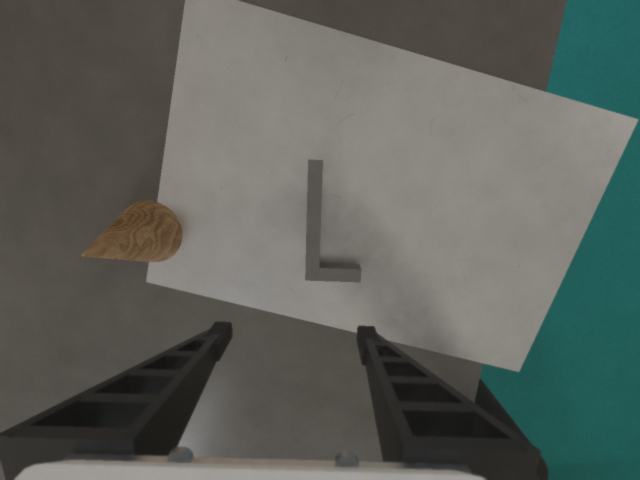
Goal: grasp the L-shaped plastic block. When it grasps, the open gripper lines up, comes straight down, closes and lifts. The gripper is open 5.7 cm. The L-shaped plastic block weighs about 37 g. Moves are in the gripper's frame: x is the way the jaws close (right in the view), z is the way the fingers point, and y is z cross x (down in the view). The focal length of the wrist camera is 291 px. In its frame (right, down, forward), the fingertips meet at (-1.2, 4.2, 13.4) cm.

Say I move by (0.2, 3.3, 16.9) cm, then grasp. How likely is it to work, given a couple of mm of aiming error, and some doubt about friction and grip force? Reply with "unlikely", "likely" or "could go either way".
unlikely

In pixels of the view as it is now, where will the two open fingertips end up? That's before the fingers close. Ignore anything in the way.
(283, 274) and (338, 275)

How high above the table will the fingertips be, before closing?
1.0 cm

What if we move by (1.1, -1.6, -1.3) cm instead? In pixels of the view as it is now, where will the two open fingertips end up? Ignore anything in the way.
(249, 310) and (390, 314)

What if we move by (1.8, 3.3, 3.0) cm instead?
(280, 355) and (378, 358)

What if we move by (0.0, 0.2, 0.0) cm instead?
(232, 333) and (356, 336)

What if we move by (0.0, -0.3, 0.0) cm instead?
(231, 323) and (356, 326)

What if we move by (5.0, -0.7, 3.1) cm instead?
(338, 292) and (440, 295)

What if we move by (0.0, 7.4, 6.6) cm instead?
(262, 374) and (340, 376)

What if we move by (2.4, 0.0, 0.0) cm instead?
(284, 331) and (408, 334)

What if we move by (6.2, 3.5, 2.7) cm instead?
(355, 363) and (454, 365)
